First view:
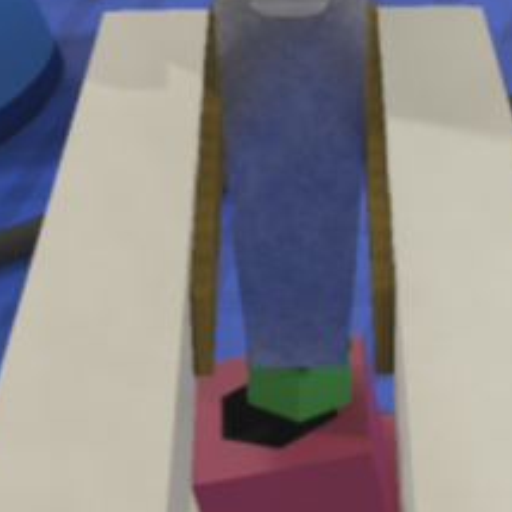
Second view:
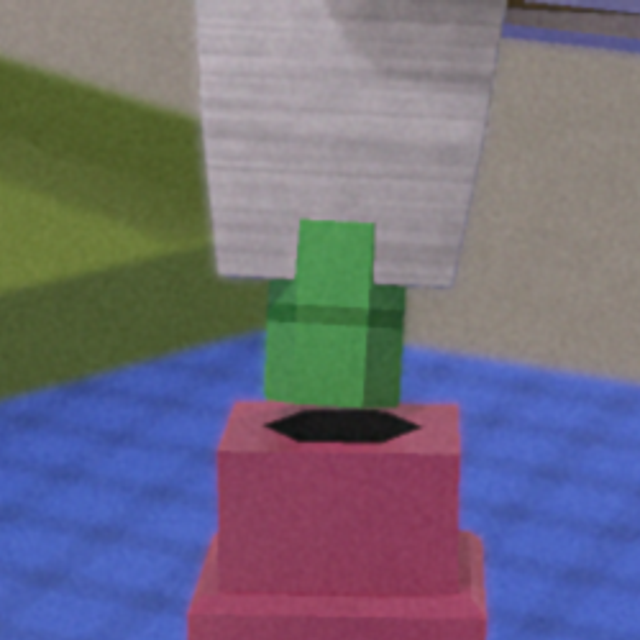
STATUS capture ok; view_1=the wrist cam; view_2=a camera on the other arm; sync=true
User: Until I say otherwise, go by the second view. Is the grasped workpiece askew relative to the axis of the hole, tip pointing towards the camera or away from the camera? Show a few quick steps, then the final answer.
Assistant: If it were straight, the grasped workpiece would be seen about 77° from end-on
It's seen about 88° from end-on
Its rear end leans 88 - 77 = 11° away from the camera, so its tip points towards the camera
So: Towards
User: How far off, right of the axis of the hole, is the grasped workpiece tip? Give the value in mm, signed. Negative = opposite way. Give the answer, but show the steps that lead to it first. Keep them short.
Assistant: Tip at [331, 404], hole at [342, 426]
Gap along the axis ≈ 0.8 mm
Pushed straight in, it lands at [331, 419]
Its miss has a component of 11.4 px left
Scale that way ≈ 19.09 px/mm
Offset = 11.4 / 19.09 = 0.6 mm
So: -0.6
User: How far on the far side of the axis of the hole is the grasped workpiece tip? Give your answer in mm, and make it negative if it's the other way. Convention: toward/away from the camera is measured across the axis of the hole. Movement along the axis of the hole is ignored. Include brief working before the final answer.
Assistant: The second view: tip at [331, 404], hole at [342, 426]
The first view: tip at [299, 385], hole at [278, 406]
Let g be the gap along the axis, d the offset away from the second view's camera, and s the offset to the right in the second view
s ≈ -0.6 mm
In the second view it looks 1.2 mm out along the axis: 0.97 g + 0.24 d = 1.2
In the first view it looks 1.6 mm across the axis (right is positive): 0.99 d - 0.1 s = 1.6
Solving: g = 0.9 mm, d = 1.6 mm
So: 1.6
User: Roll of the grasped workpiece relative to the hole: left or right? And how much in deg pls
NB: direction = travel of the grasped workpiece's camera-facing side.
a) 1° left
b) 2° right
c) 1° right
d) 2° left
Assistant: d
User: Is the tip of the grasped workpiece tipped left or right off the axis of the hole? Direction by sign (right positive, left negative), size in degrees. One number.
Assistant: -3
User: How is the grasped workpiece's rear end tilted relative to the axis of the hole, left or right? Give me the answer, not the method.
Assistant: Right
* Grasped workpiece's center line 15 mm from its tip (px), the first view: [295, 186]
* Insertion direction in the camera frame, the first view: [0.22, 0.85, 0.48]
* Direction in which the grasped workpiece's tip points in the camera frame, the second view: [-0.06, 0.99, 0.16]
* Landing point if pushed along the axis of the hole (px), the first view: [302, 395]
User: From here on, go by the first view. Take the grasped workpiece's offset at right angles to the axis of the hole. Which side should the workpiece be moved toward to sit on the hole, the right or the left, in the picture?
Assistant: left
